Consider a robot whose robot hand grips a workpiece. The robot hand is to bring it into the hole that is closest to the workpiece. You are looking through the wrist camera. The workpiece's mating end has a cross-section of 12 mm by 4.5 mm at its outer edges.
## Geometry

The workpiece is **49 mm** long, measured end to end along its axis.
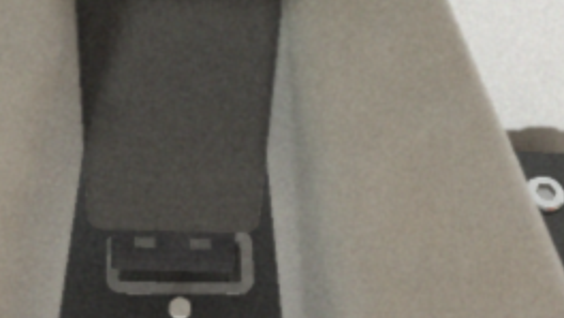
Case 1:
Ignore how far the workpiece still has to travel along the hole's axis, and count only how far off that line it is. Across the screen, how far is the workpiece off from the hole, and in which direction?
0.8 mm to the left
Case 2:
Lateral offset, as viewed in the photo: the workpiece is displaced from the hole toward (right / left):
Left
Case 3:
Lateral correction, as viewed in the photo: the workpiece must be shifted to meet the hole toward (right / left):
Right
